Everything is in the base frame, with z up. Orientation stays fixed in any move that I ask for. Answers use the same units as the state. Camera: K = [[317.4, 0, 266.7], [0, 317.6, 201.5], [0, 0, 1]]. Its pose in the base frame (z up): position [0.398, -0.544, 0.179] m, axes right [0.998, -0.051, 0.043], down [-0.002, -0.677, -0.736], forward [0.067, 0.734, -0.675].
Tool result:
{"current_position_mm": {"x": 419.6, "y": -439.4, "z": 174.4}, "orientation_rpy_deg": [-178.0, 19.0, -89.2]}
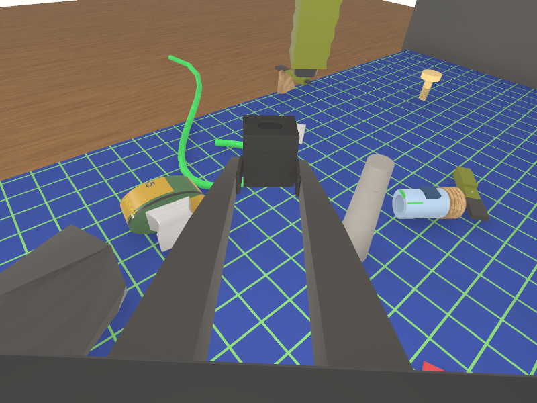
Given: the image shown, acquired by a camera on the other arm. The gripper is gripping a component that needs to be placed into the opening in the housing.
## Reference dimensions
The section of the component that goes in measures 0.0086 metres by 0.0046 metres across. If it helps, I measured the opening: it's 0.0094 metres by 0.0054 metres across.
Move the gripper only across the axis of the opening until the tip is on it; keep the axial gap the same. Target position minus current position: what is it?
{"x": -12.7, "y": -11.7, "z": 0.1}
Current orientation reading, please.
[-178.0, 19.0, -89.2]
